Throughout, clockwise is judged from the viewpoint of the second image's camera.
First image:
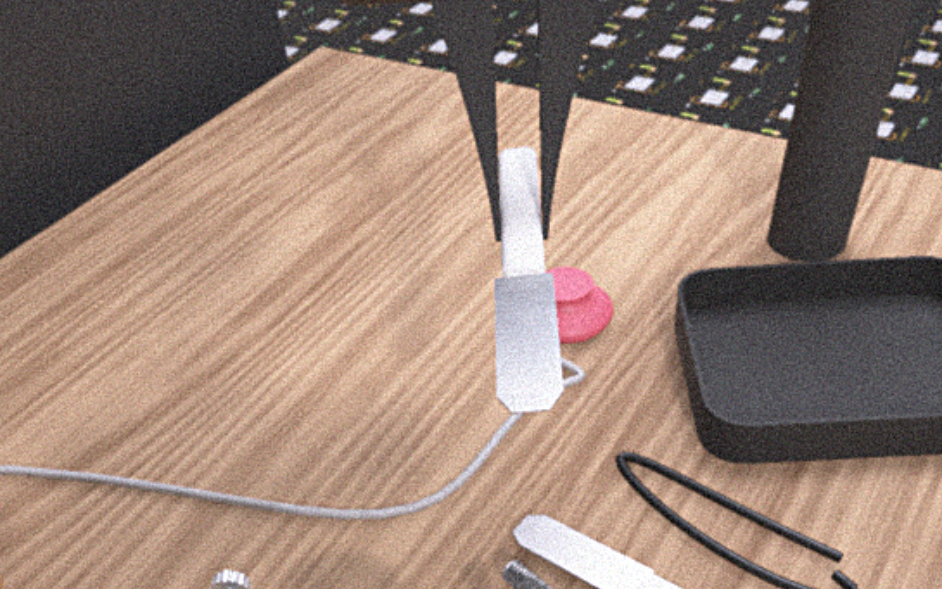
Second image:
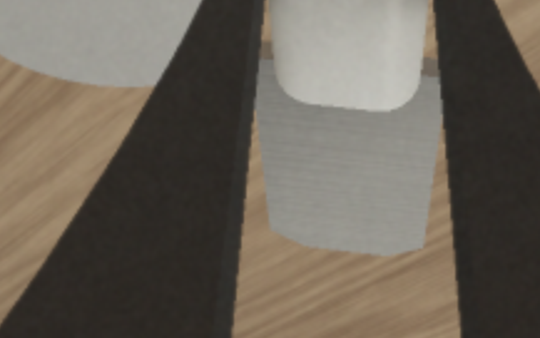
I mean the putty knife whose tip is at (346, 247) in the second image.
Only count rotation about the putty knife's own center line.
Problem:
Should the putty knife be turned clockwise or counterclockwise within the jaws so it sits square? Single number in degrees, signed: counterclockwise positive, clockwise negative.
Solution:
+5
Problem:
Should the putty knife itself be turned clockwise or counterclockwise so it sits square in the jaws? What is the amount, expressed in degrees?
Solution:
5° counterclockwise
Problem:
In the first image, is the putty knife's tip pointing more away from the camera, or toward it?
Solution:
toward
